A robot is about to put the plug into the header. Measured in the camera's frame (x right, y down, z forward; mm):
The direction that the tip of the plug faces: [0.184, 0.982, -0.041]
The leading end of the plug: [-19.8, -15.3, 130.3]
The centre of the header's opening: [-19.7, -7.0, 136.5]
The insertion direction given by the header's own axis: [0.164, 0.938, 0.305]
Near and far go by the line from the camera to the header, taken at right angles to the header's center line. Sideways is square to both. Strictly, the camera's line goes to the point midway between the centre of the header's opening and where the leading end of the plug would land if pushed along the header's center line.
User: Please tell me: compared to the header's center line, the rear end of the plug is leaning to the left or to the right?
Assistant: right

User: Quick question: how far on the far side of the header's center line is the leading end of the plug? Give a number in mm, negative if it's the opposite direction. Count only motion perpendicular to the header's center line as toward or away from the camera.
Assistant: -4

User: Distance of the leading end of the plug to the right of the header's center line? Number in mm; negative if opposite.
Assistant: 1

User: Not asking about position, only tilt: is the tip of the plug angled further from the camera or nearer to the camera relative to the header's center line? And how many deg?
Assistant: nearer, 20.0°
